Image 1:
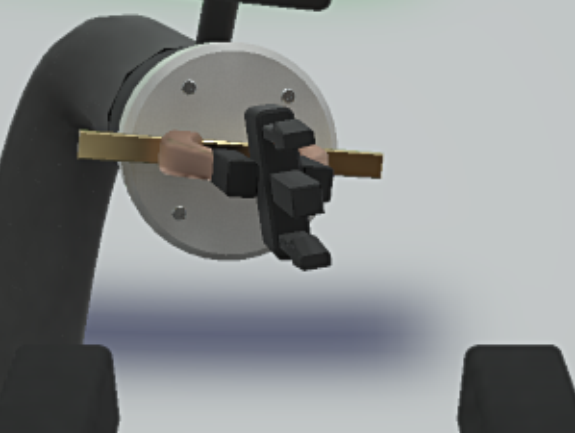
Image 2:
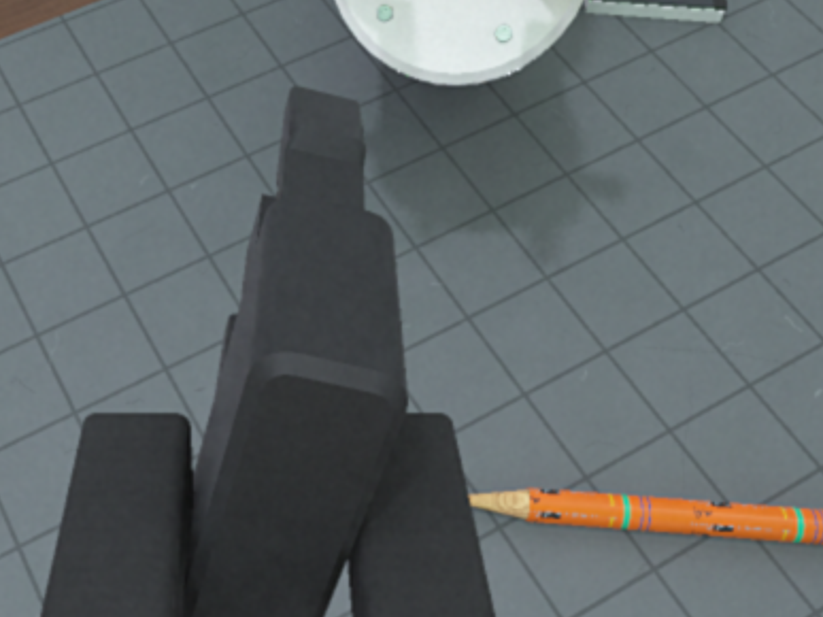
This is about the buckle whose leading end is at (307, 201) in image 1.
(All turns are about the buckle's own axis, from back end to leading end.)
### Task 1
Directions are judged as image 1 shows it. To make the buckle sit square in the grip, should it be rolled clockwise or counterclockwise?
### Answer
Clockwise
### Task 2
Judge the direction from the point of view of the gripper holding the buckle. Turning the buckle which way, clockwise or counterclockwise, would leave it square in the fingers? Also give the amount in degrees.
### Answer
Counterclockwise, 14°
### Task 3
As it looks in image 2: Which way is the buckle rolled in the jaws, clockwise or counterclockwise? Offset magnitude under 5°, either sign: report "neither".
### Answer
Clockwise
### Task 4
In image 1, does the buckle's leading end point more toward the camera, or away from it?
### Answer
Toward
